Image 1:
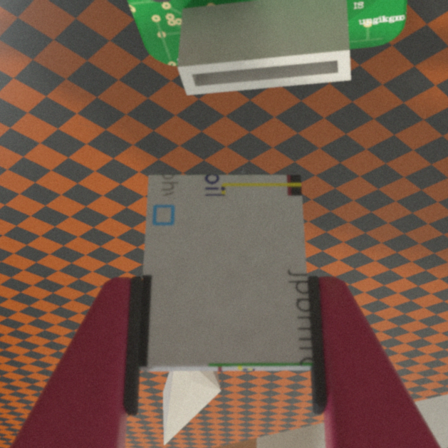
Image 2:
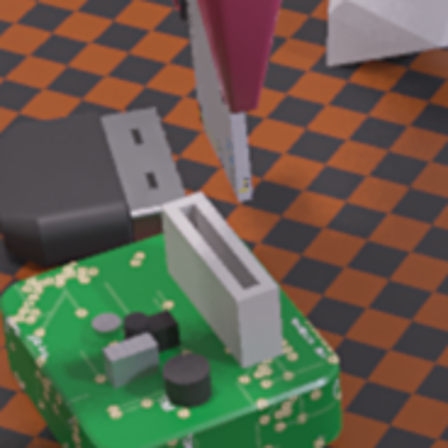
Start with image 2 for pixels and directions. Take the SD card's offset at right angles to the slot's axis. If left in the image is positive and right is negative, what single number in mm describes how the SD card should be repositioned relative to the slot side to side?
+2.3 mm

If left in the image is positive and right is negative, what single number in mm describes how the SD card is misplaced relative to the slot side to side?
-2.3 mm

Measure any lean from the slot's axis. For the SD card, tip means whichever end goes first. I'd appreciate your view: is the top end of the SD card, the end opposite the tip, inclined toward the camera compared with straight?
No

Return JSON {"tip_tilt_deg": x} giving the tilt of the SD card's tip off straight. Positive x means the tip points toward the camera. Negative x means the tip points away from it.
{"tip_tilt_deg": 2.1}

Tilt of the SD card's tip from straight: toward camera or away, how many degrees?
Toward, 2.1°

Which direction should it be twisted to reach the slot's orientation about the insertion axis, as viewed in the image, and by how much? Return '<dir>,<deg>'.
counterclockwise,10.4

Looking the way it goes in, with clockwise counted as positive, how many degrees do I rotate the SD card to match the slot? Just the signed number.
-10.4

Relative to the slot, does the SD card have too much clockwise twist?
Yes.

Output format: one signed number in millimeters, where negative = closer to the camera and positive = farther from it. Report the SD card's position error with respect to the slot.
-5.7

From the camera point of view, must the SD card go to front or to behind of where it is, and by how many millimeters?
To behind, 5.7 mm

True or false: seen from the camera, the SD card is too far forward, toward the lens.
True
